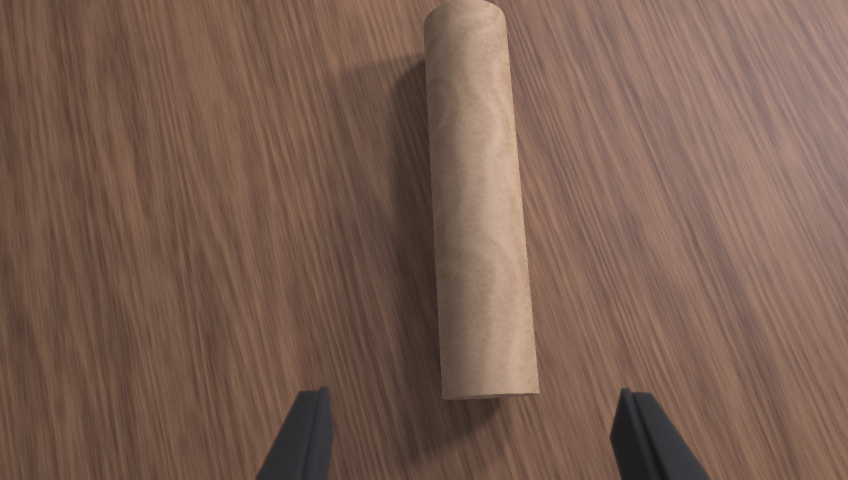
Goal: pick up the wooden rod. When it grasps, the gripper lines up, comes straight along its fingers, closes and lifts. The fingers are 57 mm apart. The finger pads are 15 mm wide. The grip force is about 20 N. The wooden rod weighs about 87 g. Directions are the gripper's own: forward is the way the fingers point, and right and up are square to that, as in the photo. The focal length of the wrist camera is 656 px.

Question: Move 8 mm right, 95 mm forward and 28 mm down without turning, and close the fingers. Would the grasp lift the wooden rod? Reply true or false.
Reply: false
